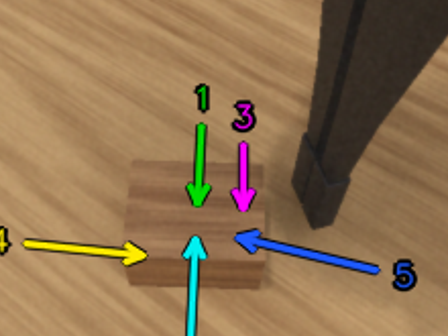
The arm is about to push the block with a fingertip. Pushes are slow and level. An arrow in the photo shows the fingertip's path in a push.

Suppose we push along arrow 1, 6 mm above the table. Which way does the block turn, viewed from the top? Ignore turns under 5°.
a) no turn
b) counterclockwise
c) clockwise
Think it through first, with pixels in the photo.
The push goes from (201, 126) to (197, 203).
In the photo, it goes mostly down.
The center of mass is at (196, 225). Projected to the push's height, it's at (196, 233).
The push's line passes through the center of mass.
Pushing down, through the center of mass, slides it with almost no turn.
Answer: a
